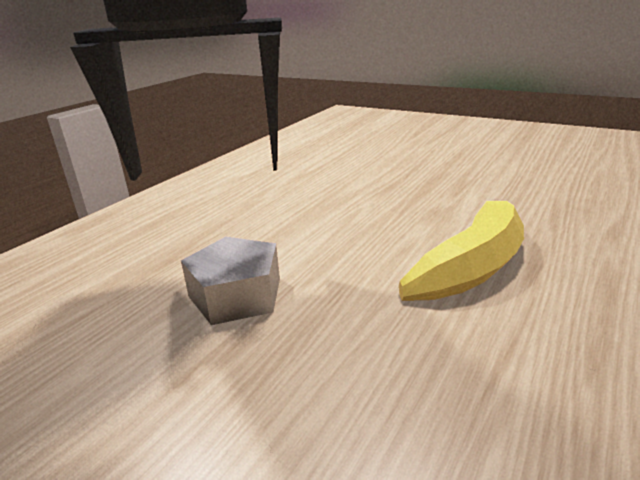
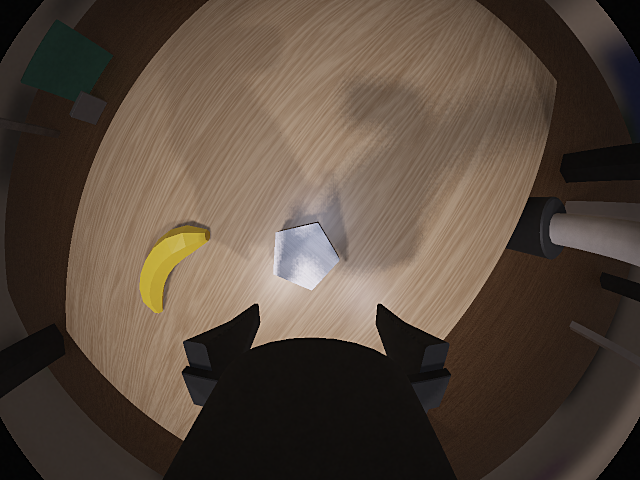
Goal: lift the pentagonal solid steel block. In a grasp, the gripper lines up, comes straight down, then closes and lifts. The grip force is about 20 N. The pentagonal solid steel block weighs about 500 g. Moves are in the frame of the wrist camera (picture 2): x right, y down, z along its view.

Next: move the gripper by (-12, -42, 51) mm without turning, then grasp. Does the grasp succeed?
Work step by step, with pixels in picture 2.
Open fingertips: (260, 251) and (351, 252)
Their height above the table: 16 mm
Way in: clear.
The fingers overlap it by 11 mm from their tips.
Width at the pads: 57 mm
Once gripped, the pads press on it head-on.
Weight: about 500 g
Center of mass: (304, 253), 3 mm horizontally from the middle of where it's gripped
The pads can hold that.
Answer: Yes.
